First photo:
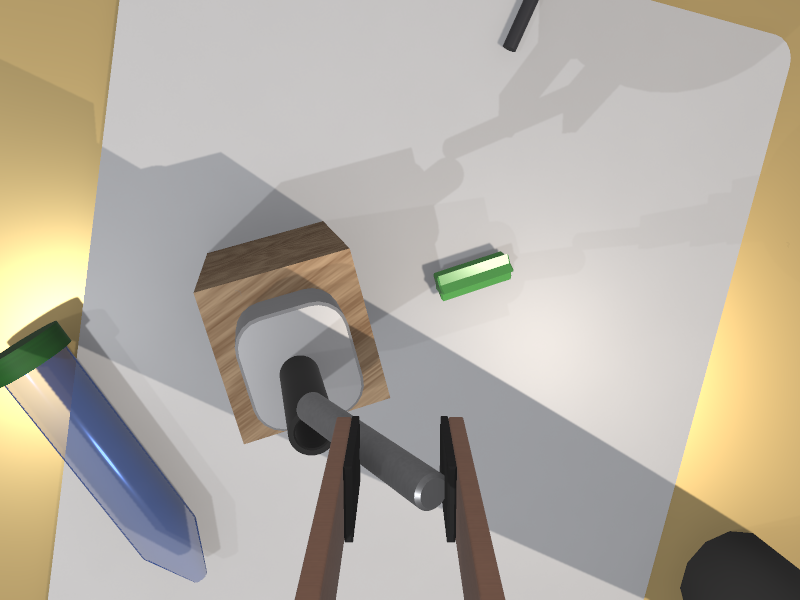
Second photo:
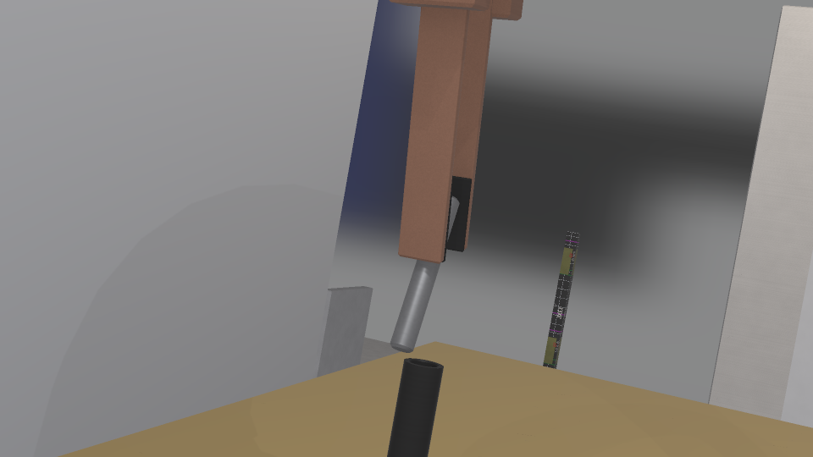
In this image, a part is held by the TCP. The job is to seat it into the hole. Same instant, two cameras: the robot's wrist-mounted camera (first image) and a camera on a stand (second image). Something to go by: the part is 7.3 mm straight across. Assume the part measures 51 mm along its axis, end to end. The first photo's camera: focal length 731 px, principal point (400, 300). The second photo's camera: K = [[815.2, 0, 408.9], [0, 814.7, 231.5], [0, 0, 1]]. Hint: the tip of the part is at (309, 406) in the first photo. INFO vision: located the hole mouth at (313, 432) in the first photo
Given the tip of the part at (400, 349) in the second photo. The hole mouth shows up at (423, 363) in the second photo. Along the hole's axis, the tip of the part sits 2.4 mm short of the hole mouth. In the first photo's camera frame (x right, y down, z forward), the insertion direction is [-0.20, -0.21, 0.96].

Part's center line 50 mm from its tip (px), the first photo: (431, 491)
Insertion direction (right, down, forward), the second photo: [-0.17, 0.98, 0.02]
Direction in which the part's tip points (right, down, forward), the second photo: [-0.30, 0.90, -0.31]
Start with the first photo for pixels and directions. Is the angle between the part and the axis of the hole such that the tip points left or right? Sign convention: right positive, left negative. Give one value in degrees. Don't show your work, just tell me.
-20
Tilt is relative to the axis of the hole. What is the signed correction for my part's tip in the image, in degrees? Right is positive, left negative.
20°
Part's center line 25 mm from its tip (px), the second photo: (425, 272)
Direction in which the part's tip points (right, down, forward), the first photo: [-0.54, -0.19, 0.82]
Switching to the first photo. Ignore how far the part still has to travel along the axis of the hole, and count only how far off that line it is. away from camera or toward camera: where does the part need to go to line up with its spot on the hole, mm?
away from camera, 7.6 mm
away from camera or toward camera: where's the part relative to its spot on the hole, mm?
toward camera, 7.6 mm
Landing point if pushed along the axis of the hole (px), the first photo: (308, 402)
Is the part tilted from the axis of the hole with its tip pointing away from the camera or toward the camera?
Toward
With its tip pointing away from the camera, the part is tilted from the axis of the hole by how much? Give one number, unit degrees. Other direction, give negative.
-5
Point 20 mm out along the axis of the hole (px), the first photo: (321, 467)
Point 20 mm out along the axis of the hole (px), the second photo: (435, 296)
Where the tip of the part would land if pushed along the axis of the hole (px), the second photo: (399, 357)
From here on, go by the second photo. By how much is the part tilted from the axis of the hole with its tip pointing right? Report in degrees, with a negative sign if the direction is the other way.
-7
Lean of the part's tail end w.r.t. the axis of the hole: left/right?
Right
